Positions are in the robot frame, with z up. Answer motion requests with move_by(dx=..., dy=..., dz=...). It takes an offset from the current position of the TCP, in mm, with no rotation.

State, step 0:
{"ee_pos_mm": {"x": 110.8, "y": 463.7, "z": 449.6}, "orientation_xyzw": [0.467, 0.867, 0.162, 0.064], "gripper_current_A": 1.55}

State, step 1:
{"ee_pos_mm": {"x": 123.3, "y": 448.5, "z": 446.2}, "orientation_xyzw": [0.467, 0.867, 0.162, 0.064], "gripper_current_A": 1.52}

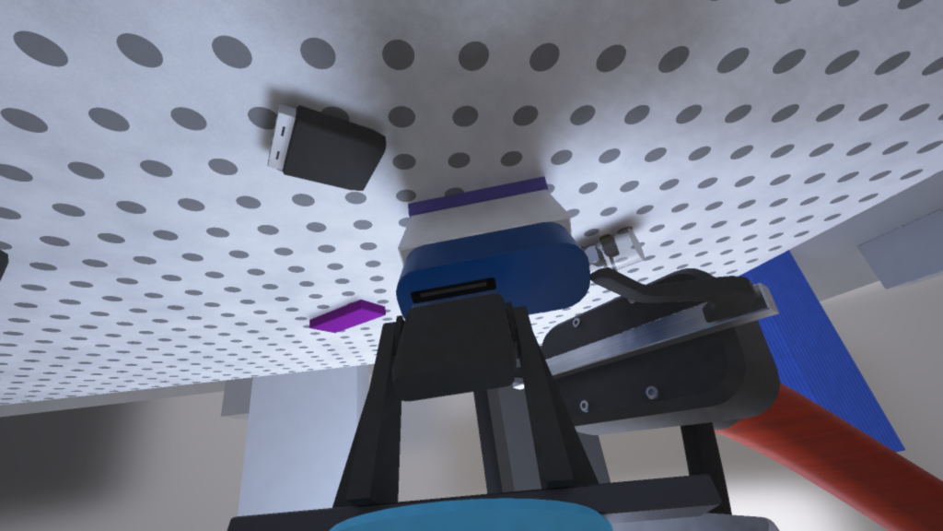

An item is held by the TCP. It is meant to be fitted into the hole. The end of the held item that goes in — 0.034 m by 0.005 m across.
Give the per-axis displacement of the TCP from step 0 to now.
{"x": 12.5, "y": -15.2, "z": -3.4}
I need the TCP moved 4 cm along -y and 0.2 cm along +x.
move_by(dx=2.0, dy=-40.0, dz=0.0)
